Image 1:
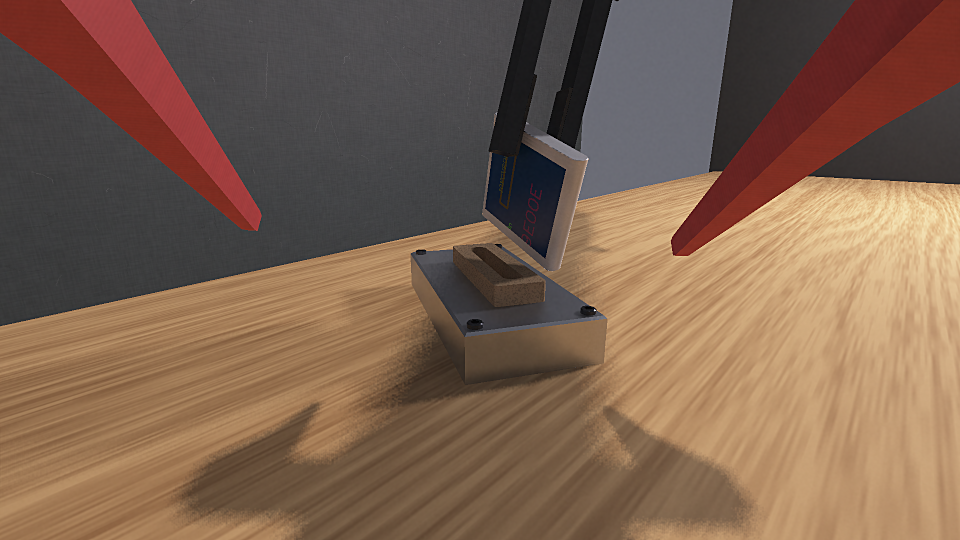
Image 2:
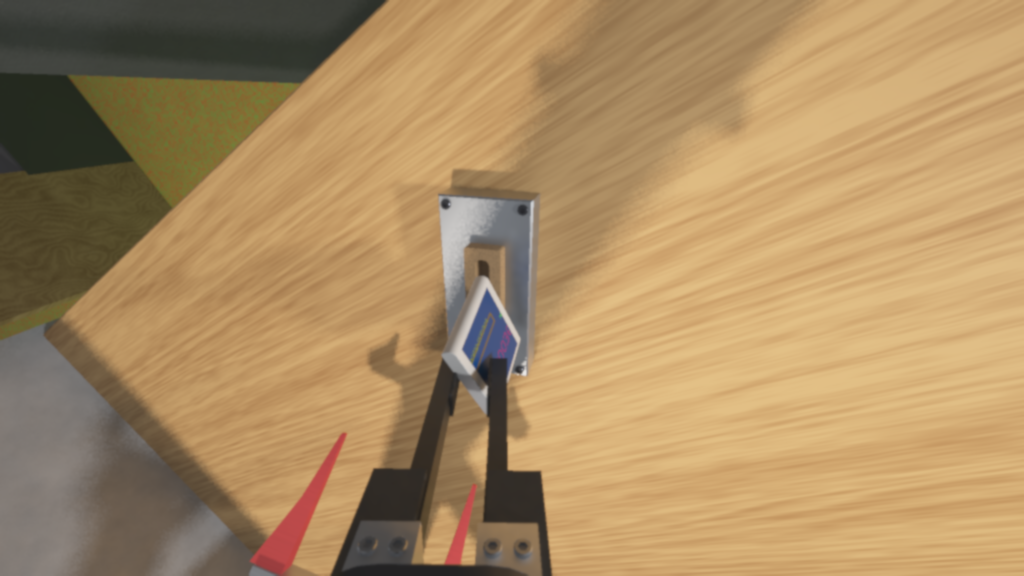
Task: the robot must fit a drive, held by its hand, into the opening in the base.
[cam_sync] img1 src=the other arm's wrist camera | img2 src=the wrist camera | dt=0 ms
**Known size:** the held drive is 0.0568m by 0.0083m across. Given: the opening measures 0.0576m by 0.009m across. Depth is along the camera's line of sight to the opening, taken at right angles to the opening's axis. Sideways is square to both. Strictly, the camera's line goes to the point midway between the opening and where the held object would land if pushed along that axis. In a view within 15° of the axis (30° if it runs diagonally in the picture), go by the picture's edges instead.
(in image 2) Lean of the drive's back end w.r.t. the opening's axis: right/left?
Right
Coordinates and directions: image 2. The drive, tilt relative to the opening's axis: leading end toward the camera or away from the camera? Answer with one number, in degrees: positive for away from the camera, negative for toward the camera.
-17
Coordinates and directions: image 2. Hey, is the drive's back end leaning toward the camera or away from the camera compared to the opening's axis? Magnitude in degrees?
17 degrees away
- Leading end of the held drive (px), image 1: [518, 239]
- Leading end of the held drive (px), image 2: [499, 311]
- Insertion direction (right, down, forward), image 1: [0.00, 0.96, 0.29]
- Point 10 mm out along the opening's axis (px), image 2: [477, 310]
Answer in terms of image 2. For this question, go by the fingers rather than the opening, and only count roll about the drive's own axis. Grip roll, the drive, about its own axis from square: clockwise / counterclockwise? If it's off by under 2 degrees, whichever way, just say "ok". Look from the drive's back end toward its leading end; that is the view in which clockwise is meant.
Counterclockwise
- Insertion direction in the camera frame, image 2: [0.27, -0.42, 0.87]
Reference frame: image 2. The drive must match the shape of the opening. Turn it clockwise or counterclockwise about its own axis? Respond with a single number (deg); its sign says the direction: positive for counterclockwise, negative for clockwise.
-17
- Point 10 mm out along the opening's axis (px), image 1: [493, 240]
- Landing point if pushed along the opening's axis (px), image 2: [503, 303]
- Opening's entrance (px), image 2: [483, 303]
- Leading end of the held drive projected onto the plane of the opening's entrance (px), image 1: [517, 258]
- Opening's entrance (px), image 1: [493, 261]
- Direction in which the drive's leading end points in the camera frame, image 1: [-0.10, 0.80, 0.59]
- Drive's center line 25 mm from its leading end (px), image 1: [527, 192]
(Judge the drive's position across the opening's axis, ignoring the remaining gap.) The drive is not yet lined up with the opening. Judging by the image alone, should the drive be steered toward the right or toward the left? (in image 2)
Toward the left
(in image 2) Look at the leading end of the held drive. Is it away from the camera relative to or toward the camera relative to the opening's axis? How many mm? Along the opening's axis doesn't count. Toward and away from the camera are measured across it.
8 mm toward
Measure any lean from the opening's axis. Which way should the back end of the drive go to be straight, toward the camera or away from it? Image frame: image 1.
Away from the camera, by 19°.
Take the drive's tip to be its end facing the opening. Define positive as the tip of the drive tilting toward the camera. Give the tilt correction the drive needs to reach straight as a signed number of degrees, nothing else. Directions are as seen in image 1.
19
